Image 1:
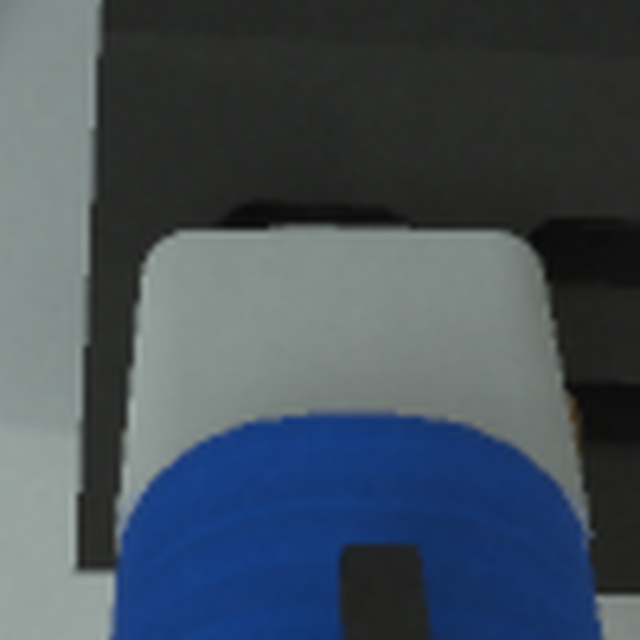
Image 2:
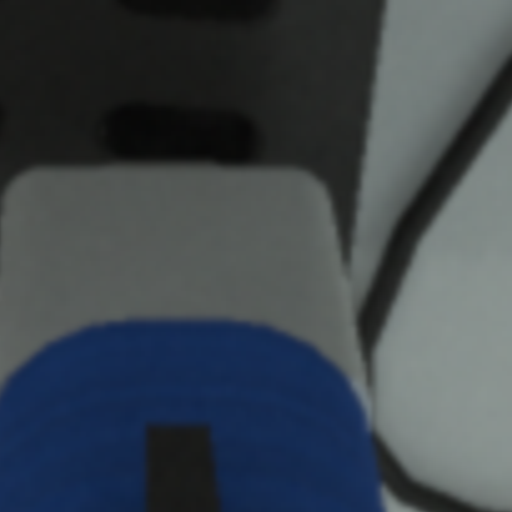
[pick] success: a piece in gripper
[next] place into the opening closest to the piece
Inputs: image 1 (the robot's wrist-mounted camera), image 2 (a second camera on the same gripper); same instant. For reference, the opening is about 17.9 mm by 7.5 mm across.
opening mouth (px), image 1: (314, 243)
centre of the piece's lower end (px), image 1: (339, 255)
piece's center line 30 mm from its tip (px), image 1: (347, 454)
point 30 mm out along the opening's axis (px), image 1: (330, 442)
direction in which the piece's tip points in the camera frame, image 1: [0.02, -0.40, 0.91]
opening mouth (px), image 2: (179, 140)
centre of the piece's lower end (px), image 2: (162, 188)
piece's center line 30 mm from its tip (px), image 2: (171, 350)
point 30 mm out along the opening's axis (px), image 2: (181, 283)
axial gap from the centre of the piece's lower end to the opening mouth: 6 mm
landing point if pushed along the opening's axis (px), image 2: (162, 160)
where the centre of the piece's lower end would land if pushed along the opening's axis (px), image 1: (335, 218)

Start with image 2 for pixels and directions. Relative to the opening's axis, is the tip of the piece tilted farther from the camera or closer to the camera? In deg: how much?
closer, 2°

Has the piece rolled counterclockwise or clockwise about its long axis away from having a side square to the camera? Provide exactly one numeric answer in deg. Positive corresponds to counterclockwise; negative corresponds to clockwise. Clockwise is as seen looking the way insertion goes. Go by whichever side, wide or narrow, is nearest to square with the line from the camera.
-3

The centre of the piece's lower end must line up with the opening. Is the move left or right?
right

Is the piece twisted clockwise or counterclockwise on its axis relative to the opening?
counterclockwise

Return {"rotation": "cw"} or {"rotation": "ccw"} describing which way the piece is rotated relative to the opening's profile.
{"rotation": "ccw"}

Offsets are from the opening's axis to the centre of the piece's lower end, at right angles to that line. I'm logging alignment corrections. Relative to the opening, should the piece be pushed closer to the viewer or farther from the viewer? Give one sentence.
It should be pushed closer to the viewer.

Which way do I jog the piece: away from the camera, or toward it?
toward

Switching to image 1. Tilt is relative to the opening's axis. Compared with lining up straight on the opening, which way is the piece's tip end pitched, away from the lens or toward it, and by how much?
Away from the lens, 2°

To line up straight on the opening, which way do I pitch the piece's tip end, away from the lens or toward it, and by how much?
Toward the lens, 2°

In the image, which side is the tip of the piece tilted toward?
Right
